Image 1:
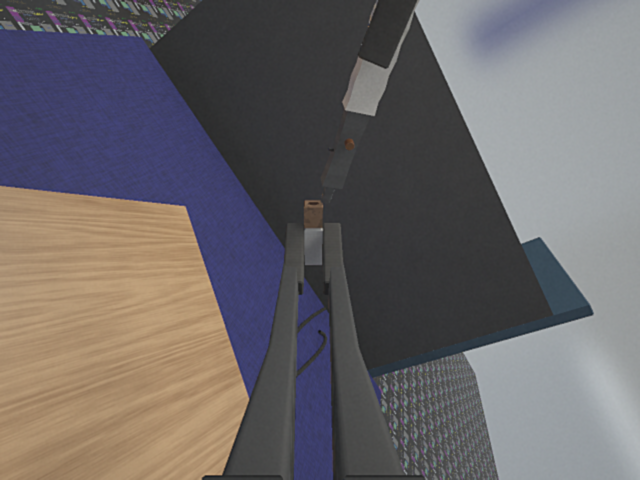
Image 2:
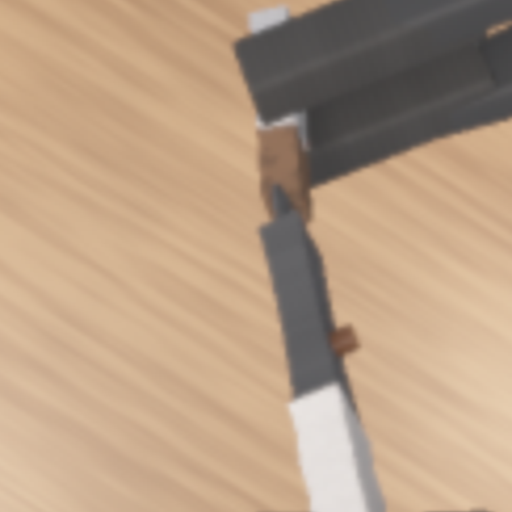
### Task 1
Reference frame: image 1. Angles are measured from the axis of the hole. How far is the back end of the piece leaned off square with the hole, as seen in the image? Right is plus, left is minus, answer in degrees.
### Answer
15°
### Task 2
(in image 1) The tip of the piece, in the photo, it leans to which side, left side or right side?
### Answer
left
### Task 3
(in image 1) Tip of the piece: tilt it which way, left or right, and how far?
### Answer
15° to the right
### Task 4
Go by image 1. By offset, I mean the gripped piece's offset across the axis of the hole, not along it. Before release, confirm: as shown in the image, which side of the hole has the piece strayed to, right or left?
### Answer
Right
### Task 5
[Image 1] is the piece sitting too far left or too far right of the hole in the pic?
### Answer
too far right
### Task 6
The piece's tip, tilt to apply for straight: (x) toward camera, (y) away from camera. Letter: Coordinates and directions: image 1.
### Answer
x
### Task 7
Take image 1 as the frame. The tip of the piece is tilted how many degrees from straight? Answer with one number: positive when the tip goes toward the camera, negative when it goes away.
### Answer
-9°
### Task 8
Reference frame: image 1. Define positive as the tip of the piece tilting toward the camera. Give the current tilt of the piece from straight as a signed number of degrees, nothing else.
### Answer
-9
